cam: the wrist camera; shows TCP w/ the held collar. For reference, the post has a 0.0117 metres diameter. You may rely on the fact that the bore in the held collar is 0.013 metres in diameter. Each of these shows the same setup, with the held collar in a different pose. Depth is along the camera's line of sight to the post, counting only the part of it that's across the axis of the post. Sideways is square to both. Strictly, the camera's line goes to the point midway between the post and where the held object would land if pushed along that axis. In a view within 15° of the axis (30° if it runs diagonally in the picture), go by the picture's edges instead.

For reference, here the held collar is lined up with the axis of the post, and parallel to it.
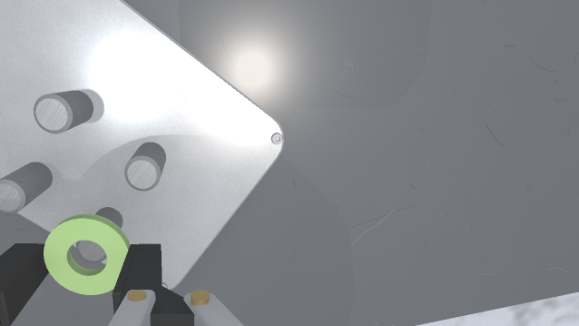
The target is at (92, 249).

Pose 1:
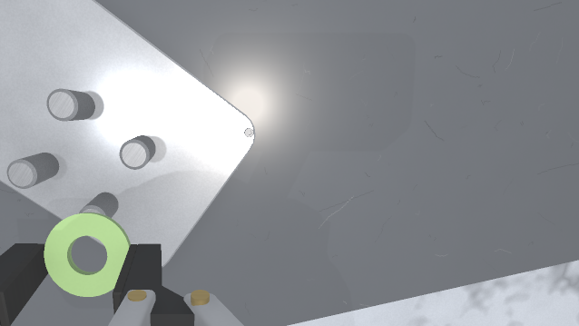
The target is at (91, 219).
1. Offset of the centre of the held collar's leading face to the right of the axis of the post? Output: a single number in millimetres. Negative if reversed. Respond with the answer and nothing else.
6.6
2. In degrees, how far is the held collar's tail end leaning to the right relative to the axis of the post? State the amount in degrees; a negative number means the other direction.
1
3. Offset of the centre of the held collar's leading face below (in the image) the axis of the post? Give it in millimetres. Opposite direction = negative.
3.6
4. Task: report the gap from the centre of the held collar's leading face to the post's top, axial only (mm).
28.7 mm

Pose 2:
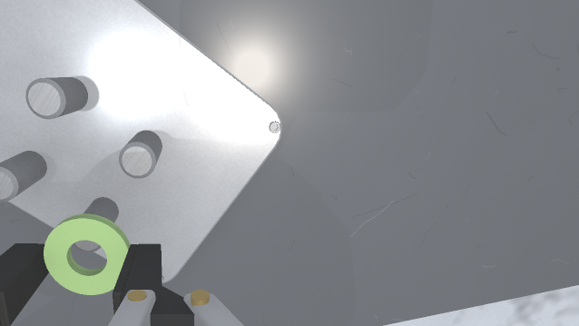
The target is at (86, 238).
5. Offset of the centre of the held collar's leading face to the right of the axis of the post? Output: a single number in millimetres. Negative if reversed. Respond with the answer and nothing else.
3.5
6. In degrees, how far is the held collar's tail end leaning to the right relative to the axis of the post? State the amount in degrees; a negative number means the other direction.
0
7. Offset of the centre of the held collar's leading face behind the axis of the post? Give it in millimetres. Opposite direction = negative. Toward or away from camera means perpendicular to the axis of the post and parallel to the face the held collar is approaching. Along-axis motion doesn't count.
3.0
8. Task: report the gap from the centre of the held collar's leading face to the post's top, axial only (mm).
1.9 mm

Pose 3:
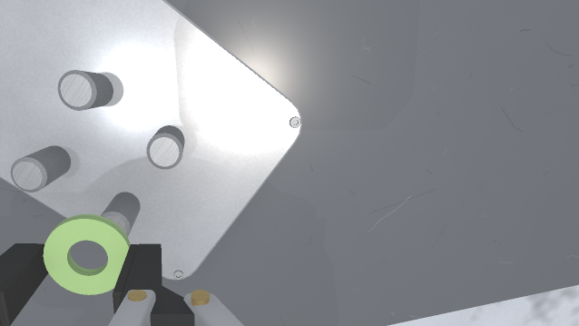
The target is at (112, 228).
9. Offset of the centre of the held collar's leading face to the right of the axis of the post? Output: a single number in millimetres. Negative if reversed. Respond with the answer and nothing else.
-2.4
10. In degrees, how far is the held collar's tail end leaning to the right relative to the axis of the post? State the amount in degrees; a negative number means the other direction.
5
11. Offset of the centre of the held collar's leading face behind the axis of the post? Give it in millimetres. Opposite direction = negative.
9.6
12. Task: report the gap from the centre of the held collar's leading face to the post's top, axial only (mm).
4.1 mm

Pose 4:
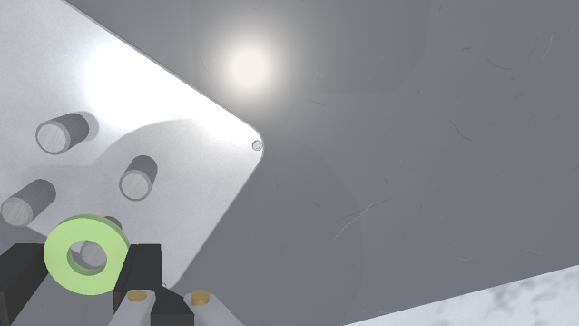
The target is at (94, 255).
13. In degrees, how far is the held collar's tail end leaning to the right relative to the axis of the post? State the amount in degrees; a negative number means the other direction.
0
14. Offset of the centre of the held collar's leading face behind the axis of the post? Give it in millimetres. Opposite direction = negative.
-9.0
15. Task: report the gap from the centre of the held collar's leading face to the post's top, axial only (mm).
15.5 mm

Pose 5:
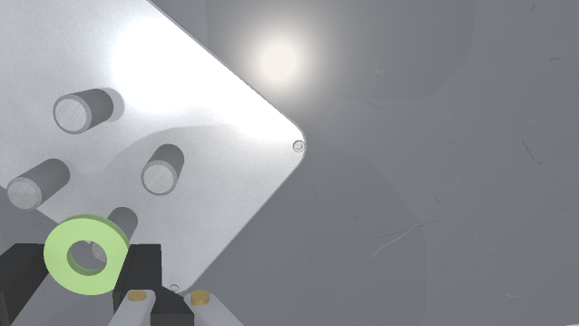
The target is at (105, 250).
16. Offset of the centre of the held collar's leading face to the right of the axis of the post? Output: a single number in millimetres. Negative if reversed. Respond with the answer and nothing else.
-3.9
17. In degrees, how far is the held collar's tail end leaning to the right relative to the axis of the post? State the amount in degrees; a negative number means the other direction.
2
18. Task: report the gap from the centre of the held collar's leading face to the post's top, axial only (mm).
2.3 mm

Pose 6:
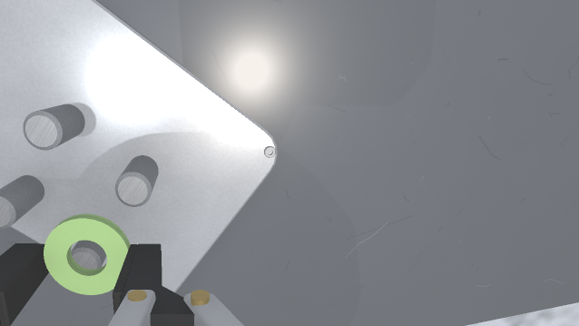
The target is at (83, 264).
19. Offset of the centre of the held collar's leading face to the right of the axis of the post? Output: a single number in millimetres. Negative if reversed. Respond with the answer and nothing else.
0.0
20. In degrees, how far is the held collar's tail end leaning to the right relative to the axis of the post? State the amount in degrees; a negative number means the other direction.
0
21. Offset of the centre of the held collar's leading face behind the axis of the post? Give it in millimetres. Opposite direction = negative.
-5.4
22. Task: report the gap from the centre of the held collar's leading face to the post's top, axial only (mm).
0.2 mm

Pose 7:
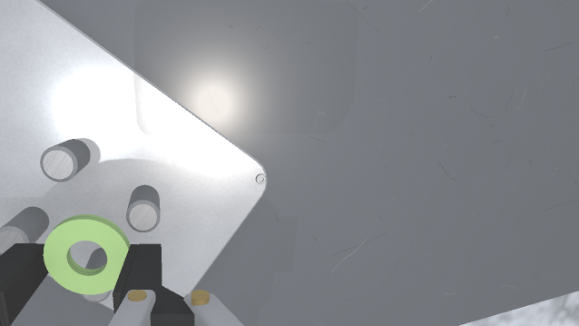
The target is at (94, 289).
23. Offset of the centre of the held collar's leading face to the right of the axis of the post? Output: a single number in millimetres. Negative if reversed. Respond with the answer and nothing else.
-5.8
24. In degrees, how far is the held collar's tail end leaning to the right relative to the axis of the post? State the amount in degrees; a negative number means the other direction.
-1
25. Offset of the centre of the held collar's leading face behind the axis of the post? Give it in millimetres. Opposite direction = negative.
-14.3
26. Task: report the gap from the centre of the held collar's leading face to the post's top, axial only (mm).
3.2 mm
